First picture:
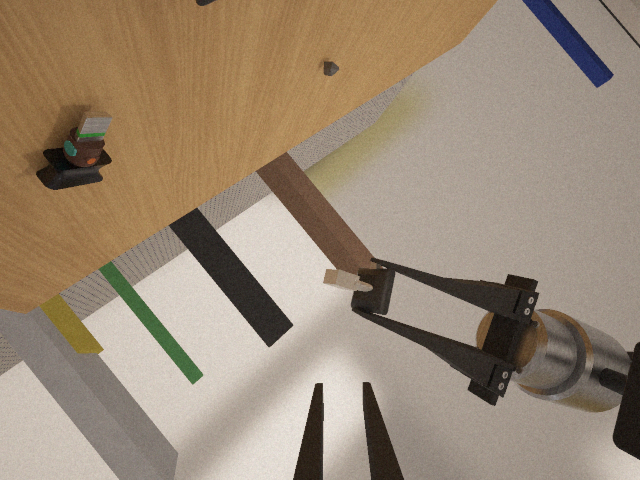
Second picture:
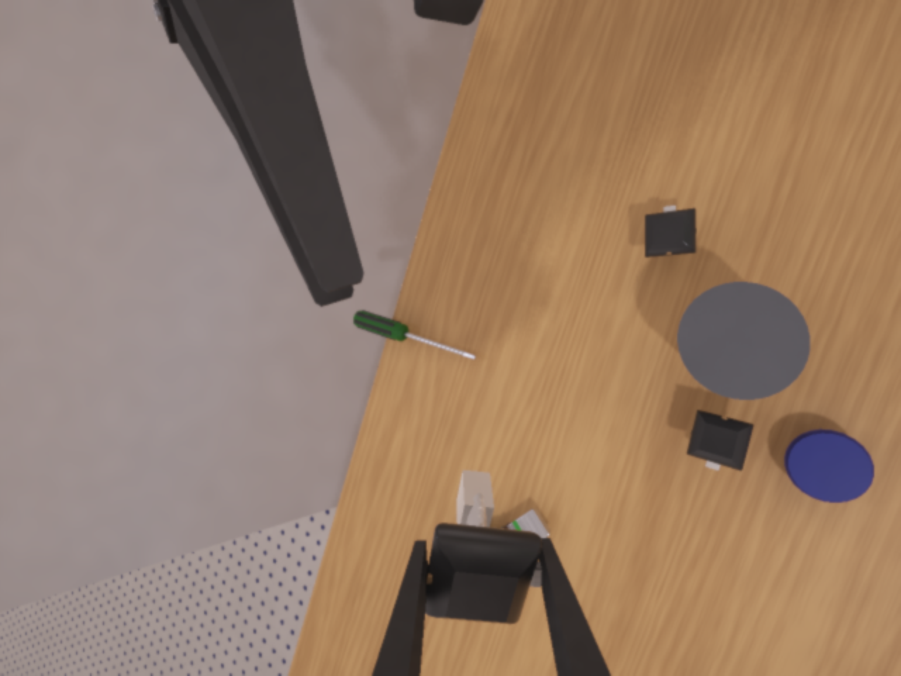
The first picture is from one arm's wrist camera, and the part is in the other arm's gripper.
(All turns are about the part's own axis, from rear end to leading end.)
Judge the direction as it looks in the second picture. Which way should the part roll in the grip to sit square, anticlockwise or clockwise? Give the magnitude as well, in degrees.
Anticlockwise, 11°
